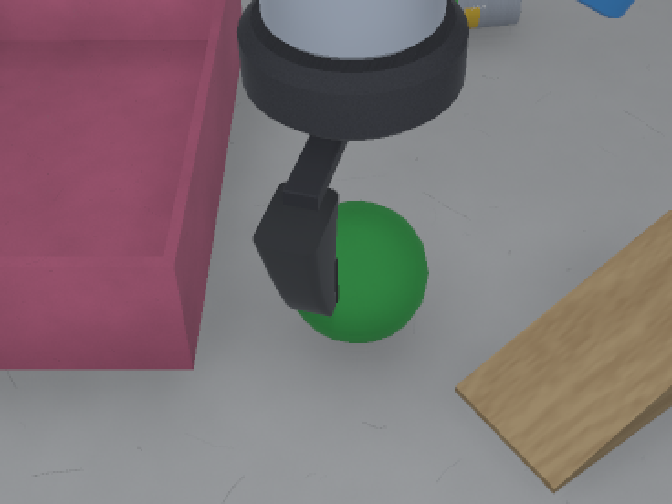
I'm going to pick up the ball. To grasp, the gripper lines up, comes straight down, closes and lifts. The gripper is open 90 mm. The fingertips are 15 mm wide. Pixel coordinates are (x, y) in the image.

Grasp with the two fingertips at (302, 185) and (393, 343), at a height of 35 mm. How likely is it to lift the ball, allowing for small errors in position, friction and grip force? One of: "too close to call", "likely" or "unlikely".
too close to call
